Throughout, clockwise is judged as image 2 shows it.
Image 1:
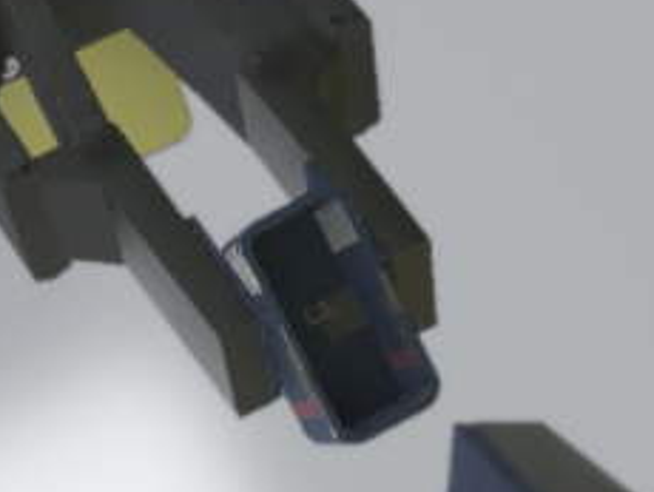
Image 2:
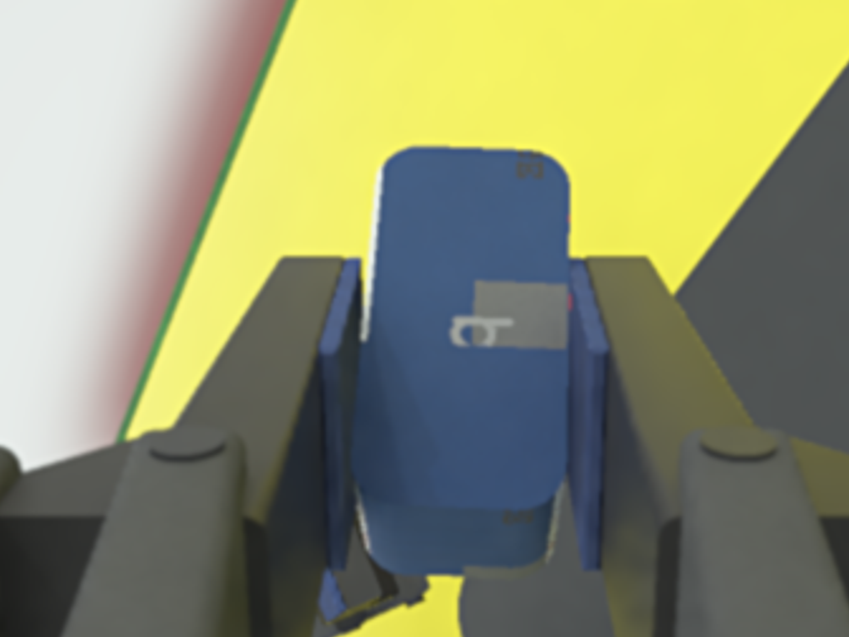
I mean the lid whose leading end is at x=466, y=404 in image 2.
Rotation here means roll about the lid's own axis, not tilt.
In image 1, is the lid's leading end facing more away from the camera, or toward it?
Toward
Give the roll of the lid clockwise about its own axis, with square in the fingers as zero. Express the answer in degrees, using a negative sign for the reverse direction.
+3
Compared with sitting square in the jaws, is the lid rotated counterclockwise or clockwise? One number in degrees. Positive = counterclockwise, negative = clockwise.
-3
